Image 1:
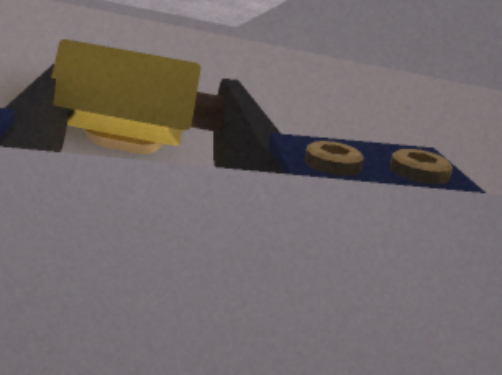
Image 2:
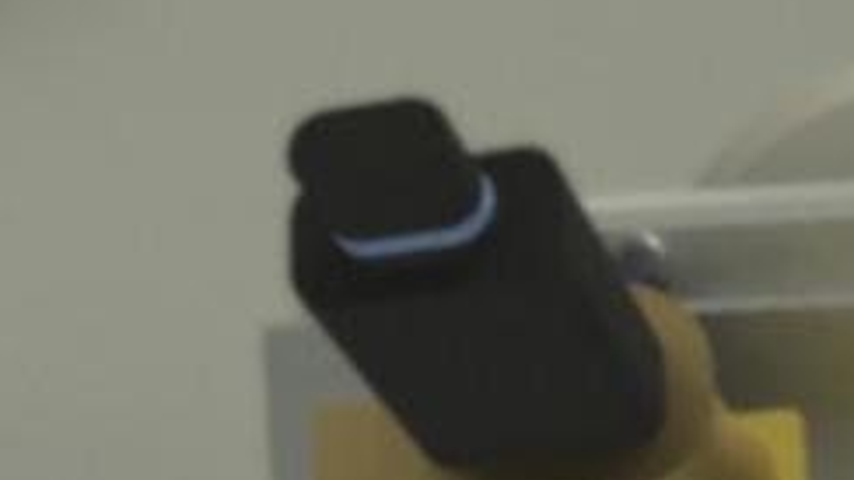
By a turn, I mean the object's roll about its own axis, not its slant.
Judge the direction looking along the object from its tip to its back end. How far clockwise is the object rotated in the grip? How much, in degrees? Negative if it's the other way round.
-6

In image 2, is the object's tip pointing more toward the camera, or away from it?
Toward

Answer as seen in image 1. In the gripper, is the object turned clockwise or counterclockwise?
Clockwise

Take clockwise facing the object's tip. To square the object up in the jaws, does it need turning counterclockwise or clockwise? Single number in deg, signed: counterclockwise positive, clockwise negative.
-6

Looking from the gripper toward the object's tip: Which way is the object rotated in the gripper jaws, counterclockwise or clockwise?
Clockwise
